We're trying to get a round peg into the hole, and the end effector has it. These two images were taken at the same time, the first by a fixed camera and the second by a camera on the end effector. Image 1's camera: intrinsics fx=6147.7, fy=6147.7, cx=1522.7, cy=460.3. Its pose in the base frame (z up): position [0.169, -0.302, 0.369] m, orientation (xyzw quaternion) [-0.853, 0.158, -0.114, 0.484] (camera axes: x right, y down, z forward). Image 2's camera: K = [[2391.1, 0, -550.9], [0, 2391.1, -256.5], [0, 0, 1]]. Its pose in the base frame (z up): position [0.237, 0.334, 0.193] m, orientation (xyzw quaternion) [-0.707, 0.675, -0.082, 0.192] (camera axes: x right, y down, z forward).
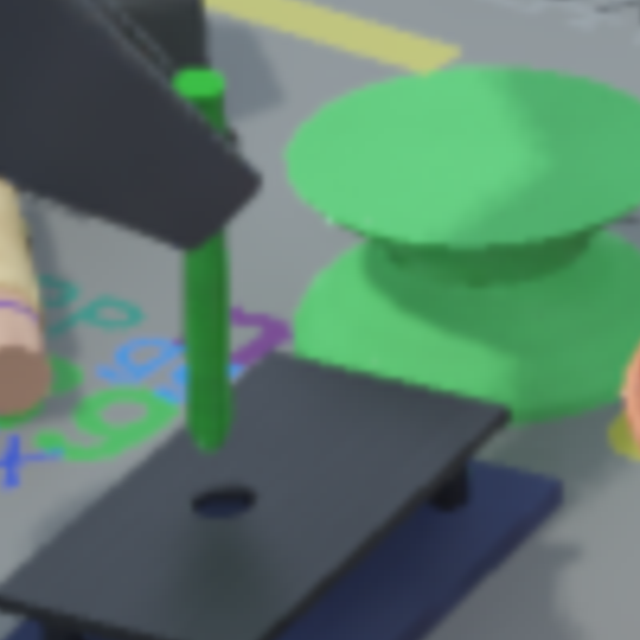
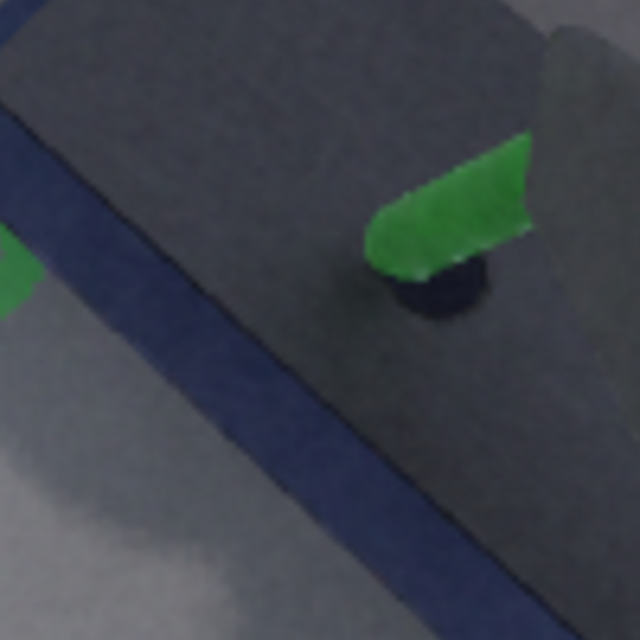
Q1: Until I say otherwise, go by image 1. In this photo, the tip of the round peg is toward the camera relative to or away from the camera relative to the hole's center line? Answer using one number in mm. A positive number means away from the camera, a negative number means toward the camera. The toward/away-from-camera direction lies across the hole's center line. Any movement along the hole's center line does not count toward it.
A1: +4.4
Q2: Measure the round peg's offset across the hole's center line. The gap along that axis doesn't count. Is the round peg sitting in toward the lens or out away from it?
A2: out
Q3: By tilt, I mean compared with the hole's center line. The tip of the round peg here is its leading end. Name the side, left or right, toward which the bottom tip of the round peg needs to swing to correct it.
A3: right
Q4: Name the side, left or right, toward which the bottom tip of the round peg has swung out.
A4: left
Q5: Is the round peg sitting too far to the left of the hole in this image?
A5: Yes
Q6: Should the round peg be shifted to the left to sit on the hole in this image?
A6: No
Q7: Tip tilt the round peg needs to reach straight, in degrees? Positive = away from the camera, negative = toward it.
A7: -9°
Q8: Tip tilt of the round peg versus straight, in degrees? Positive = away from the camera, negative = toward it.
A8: +9°
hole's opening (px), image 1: (221, 500)
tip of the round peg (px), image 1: (209, 441)
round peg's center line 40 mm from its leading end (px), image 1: (202, 153)
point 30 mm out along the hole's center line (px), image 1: (203, 263)
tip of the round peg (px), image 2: (387, 250)
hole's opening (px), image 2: (437, 266)
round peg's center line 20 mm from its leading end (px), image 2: (512, 189)
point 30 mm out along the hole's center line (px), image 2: (556, 173)
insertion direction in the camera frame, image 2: [0.14, 0.38, 0.91]
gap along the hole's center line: 5.1 mm
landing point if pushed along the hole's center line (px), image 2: (371, 263)
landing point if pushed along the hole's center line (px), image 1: (212, 481)
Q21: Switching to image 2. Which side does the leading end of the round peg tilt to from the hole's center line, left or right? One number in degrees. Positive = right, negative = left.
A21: -10
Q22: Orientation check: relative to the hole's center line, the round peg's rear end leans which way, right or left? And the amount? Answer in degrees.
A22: right, 10 degrees
